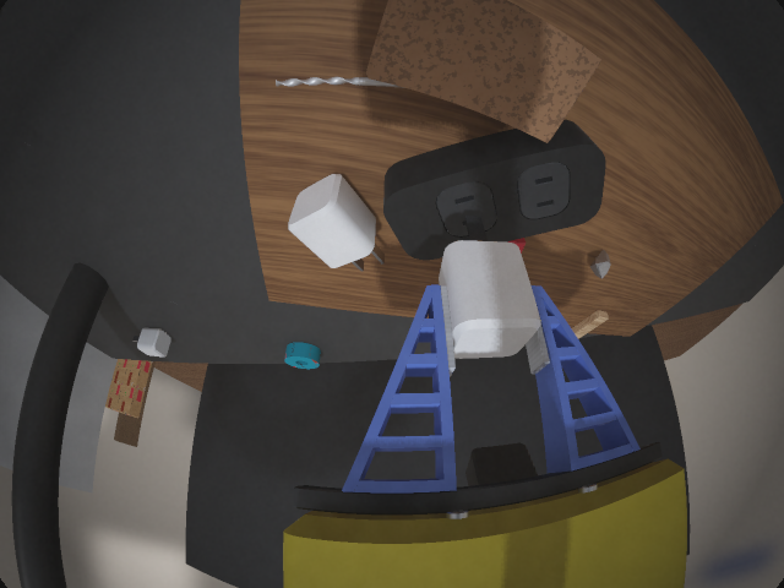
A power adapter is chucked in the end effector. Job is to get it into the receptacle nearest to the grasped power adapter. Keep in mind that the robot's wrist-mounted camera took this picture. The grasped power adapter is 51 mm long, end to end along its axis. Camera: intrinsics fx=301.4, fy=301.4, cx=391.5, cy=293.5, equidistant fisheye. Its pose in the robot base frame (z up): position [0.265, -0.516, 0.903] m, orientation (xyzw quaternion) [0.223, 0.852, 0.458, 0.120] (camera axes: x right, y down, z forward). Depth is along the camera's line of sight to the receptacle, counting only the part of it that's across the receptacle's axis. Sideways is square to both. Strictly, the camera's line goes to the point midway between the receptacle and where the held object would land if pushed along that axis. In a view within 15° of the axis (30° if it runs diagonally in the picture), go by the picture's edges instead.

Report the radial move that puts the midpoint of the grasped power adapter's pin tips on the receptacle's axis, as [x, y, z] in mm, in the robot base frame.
[-1.6, -3.2, 0.0]

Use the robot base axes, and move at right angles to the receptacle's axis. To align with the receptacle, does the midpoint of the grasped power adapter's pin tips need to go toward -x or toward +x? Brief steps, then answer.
Move to the right ≈ 1.1 mm, along [-0.99, 0.15, 0.00]
Move away from the viewer ≈ -3.4 mm, along [0.15, 0.99, 0.00]
x: 1.1 × -0.99 + -3.4 × 0.15 = -1.6 mm
Answer: -x

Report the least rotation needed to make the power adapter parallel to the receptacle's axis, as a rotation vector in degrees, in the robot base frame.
[0, 0, 0]

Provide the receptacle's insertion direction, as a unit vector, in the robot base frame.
[0.00, 0.00, -1.00]

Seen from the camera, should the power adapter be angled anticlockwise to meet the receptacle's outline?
Yes

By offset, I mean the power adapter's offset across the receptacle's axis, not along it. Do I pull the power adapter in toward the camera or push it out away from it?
Pull it in toward the camera, 3.4 mm.

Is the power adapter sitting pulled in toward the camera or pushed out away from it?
Pushed out away from the camera, 3.4 mm.

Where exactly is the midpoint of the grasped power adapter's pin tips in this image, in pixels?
(469, 228)

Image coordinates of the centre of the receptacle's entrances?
(467, 211)

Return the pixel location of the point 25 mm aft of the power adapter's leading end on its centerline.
(480, 277)

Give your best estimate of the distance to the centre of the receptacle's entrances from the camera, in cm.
12.6 cm

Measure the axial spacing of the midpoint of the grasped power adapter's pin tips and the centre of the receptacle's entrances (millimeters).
6.1

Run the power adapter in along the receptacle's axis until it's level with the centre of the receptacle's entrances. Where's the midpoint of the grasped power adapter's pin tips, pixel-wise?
(466, 217)
